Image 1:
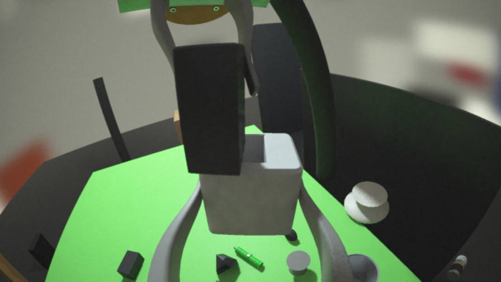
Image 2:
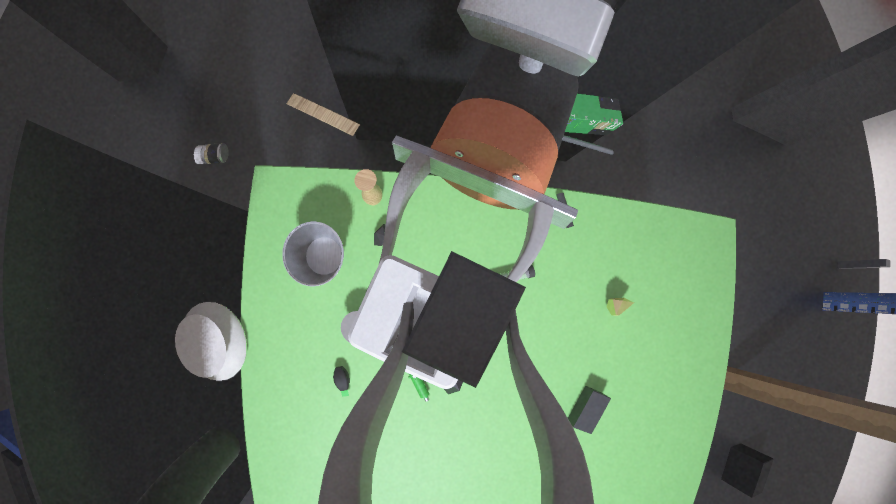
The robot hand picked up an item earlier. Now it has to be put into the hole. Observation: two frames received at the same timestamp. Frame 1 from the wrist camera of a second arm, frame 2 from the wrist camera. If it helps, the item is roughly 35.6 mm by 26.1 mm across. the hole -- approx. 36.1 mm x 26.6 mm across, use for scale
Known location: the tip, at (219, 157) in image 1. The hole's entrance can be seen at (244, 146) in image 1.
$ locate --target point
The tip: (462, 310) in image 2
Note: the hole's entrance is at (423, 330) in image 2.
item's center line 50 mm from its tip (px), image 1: (214, 66)
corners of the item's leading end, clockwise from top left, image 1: (206, 143), (243, 144), (237, 175), (191, 173)
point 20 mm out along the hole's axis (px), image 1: (243, 116)
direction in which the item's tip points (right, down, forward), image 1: [0.00, 0.90, 0.44]
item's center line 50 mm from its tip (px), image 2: (463, 318)
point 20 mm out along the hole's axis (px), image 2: (418, 335)
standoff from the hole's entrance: 1.5 mm
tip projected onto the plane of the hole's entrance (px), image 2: (462, 310)
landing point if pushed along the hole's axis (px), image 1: (220, 159)
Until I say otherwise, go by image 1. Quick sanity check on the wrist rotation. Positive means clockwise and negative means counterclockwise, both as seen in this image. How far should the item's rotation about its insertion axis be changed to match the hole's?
-2°
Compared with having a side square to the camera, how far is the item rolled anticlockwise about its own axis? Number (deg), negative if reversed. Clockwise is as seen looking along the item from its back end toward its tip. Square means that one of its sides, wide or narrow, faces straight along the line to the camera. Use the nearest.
-13
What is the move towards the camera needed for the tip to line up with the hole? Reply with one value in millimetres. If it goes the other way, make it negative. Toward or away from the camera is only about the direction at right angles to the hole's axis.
-15.1
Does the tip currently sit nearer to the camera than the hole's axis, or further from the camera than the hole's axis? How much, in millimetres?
nearer, 15.1 mm
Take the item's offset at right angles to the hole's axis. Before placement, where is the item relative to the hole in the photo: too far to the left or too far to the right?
It's too far to the left.
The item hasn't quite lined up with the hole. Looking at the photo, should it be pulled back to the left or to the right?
It should be pulled back to the right.
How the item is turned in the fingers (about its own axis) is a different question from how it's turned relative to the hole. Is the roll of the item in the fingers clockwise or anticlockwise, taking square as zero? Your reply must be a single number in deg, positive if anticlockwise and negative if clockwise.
-26
